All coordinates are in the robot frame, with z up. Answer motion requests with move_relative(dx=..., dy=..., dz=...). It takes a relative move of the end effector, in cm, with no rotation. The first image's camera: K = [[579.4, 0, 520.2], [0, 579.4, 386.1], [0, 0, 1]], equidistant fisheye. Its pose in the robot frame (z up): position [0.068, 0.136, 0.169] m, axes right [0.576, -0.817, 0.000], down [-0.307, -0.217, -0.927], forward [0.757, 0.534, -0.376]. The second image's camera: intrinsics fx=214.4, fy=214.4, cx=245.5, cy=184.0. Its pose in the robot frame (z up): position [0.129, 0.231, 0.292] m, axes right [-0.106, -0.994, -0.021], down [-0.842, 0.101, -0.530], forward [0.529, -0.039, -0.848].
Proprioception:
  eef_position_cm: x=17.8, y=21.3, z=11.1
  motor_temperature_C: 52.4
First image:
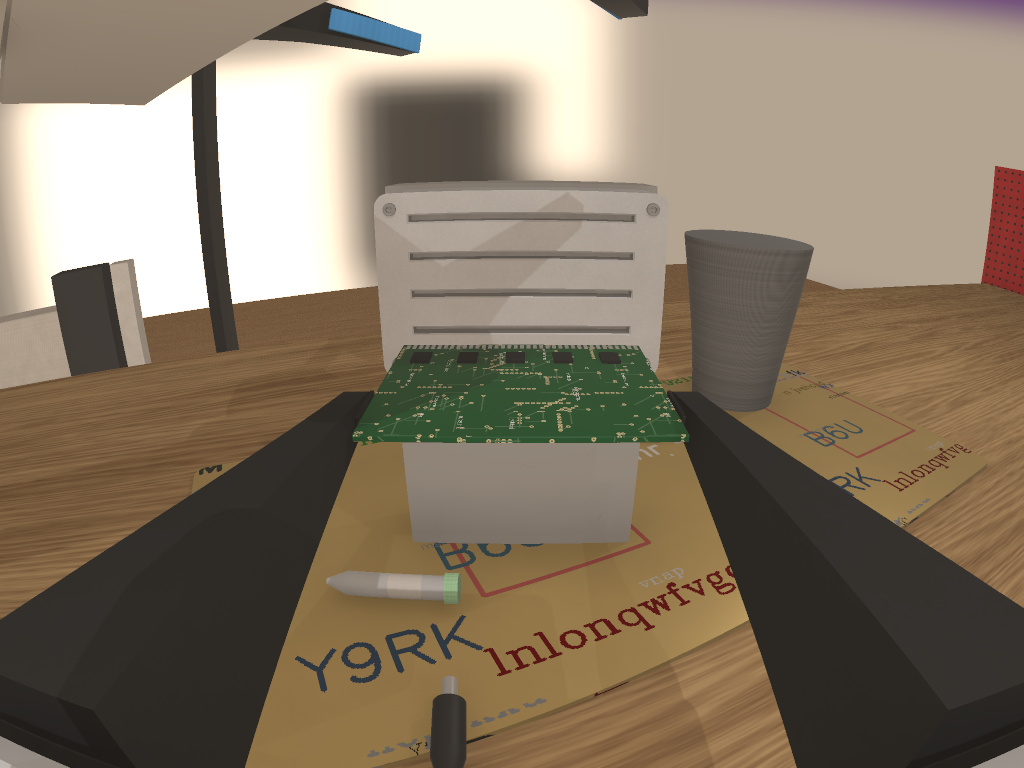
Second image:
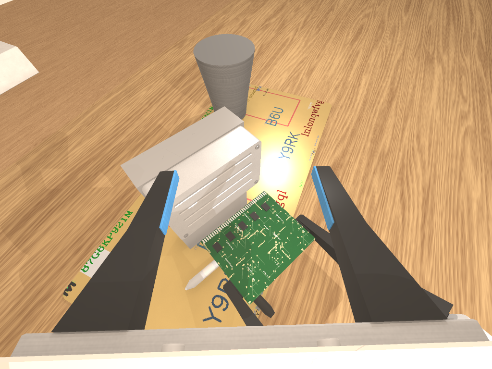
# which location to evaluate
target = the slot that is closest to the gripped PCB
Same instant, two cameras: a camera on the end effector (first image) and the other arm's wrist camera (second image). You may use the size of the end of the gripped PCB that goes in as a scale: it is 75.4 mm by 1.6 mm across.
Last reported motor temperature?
52.4 C

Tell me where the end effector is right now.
x=17.8, y=21.3, z=11.1
